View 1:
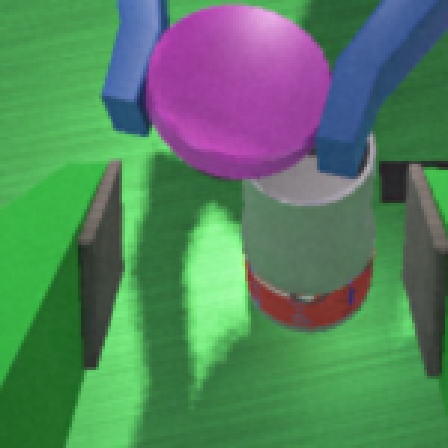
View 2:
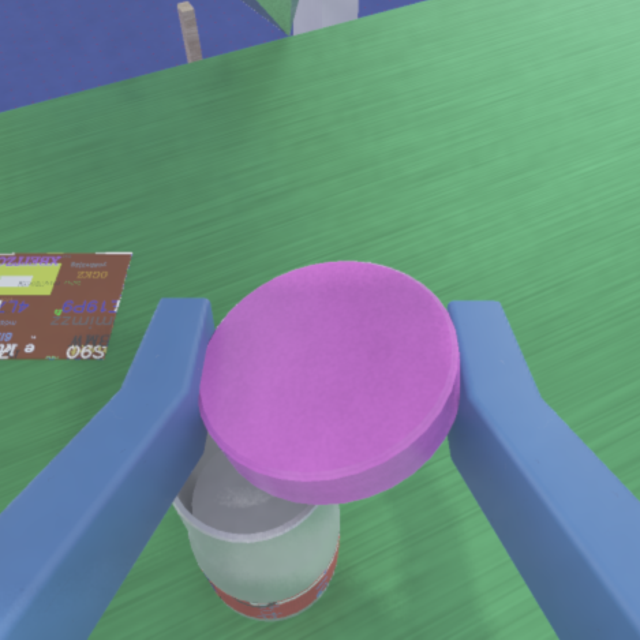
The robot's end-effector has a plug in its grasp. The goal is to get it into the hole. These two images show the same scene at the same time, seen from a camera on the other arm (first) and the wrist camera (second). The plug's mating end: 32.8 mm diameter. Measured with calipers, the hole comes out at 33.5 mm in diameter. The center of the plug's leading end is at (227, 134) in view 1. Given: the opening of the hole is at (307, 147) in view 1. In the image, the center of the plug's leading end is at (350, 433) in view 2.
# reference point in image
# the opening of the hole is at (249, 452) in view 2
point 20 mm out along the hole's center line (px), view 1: (307, 101)
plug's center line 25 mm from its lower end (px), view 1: (241, 84)
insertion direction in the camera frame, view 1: [0.04, 0.63, 0.77]
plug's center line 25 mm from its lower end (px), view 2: (324, 363)
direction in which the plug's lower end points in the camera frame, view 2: [0.26, 0.65, 0.71]
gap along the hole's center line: 3 mm
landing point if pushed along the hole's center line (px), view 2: (350, 440)
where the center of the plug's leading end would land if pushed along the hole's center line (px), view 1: (228, 141)
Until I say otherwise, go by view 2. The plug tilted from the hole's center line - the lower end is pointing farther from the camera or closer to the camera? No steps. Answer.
closer
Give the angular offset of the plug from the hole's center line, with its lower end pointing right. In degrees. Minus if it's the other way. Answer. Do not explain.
12
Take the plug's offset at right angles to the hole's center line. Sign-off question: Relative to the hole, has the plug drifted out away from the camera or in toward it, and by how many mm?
Out away from the camera, 1 mm
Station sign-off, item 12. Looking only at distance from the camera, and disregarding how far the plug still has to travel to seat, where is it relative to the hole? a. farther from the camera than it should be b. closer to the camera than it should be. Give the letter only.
a
